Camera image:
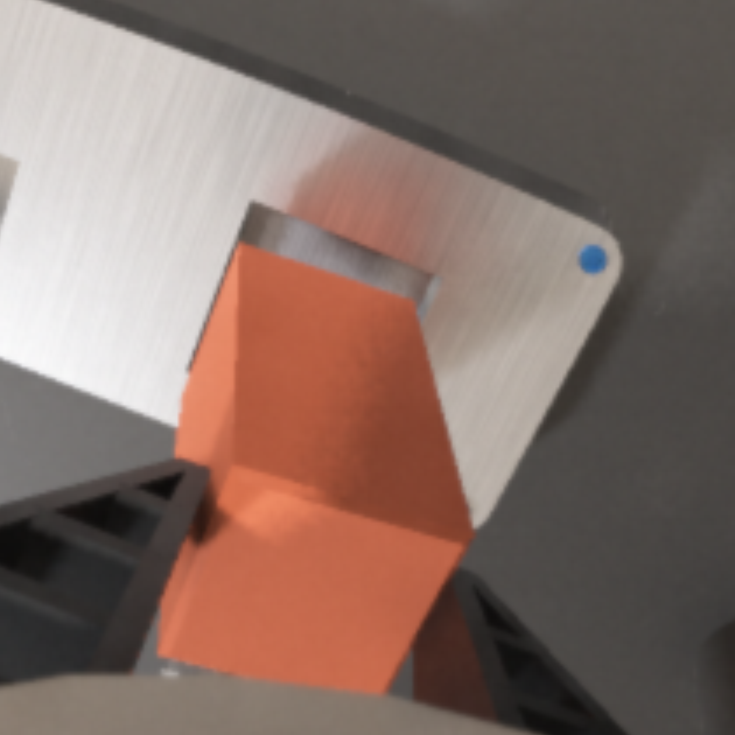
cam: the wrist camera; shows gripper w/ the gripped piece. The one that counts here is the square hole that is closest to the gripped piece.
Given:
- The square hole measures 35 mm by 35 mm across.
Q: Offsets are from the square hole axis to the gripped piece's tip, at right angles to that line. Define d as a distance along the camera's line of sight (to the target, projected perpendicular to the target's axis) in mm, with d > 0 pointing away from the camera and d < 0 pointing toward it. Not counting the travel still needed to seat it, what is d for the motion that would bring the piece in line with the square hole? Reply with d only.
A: -2.0
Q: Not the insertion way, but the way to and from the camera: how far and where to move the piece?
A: 2.0 mm closer to the camera
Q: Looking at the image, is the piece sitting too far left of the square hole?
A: Yes
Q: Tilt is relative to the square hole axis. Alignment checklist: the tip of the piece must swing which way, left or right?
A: right
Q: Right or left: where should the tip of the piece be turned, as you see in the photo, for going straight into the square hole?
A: right
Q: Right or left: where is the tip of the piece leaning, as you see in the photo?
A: left
